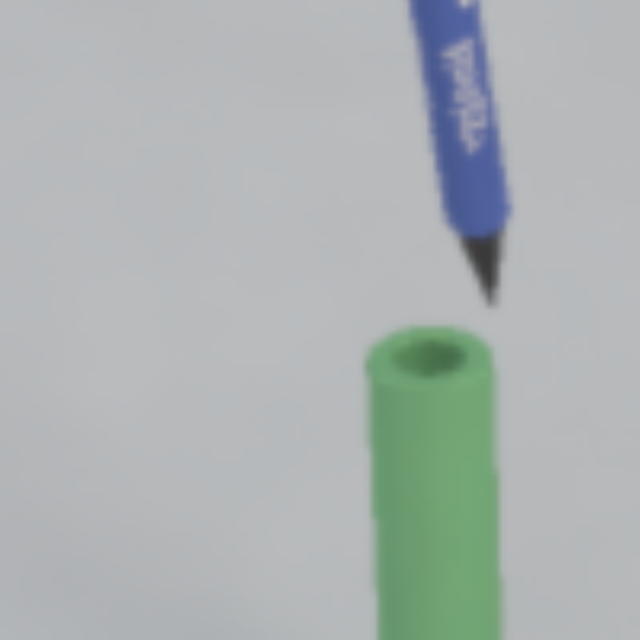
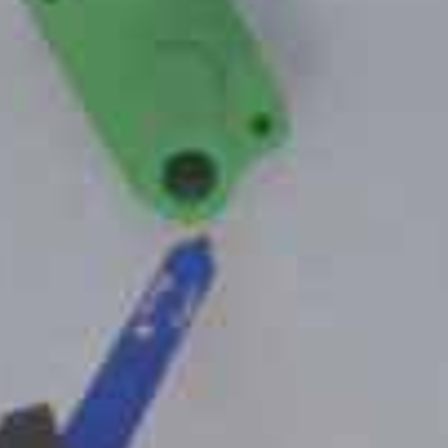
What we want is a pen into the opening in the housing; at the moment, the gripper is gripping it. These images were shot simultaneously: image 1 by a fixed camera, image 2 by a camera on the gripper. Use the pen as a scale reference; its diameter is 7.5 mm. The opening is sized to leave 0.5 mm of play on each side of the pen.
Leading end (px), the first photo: [492, 304]
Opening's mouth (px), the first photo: [429, 356]
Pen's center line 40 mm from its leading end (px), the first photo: [449, 37]
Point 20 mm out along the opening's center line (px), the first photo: [424, 203]
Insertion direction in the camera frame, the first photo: [0.04, 0.85, 0.52]
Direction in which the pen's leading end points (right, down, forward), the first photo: [0.14, 0.71, 0.69]
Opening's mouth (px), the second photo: [190, 177]
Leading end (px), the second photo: [206, 236]
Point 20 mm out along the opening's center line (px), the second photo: [197, 223]
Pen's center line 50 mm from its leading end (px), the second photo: [137, 363]
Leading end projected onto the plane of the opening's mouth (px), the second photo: [204, 221]
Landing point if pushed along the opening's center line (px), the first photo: [493, 352]
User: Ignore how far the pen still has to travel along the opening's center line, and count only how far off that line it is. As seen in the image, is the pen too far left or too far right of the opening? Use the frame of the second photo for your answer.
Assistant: Too far right
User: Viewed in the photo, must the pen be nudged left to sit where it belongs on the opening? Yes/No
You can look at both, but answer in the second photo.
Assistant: Yes
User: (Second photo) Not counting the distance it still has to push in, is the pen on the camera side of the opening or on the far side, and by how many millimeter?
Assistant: On the far side, 7.3 mm.
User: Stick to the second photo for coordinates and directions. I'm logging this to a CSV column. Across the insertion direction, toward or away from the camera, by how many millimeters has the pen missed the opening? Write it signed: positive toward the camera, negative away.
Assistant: -7.3
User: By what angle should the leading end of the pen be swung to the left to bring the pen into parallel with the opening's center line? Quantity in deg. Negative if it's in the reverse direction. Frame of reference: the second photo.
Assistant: 13
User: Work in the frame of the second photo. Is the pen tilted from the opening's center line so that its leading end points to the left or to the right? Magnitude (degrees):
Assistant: Right, 13°
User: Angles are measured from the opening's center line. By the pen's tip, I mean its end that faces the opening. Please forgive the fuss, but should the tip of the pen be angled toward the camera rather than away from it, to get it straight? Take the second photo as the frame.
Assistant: Yes
